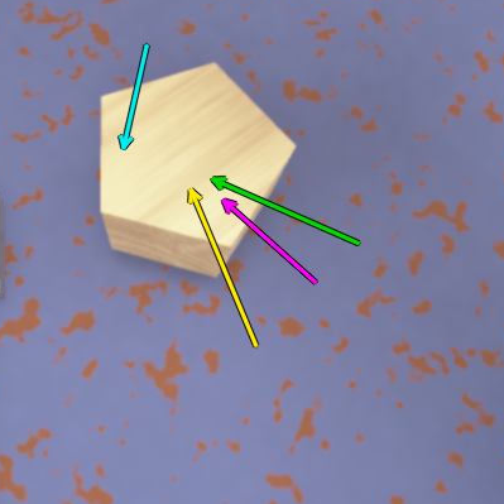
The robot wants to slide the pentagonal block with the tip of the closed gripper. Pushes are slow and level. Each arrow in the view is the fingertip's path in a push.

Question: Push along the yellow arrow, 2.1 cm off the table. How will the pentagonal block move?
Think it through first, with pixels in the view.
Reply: The push goes from [255, 345] to [191, 190].
In the view, it goes mostly up.
The center of mass is at [185, 175].
The push's line passes through the center of mass.
Pushing up, through the center of mass, slides it with almost no turn.
Answer: It slides along with almost no turn.
